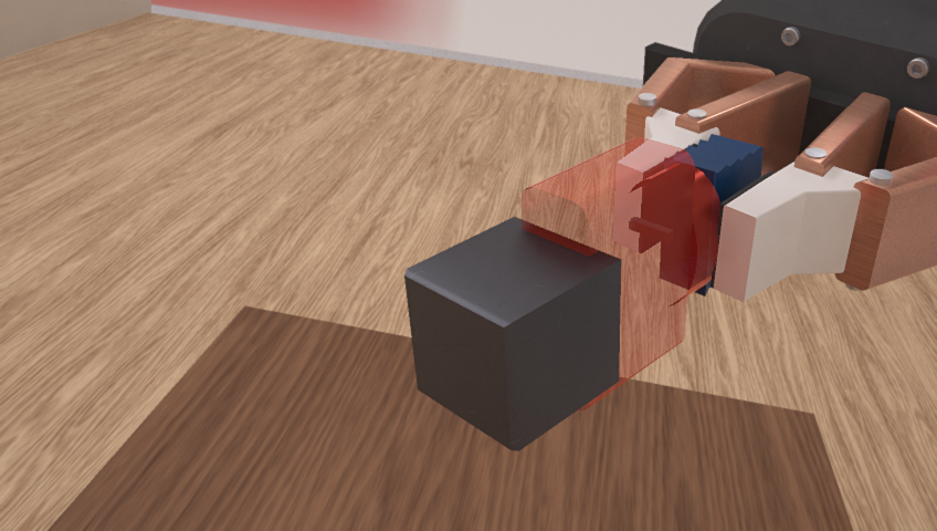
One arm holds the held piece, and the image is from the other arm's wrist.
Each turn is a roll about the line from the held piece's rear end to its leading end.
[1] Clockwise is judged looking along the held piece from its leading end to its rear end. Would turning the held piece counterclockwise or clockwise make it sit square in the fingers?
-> Clockwise
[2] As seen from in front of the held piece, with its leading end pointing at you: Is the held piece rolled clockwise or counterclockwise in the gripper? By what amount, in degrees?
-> Counterclockwise, 4°
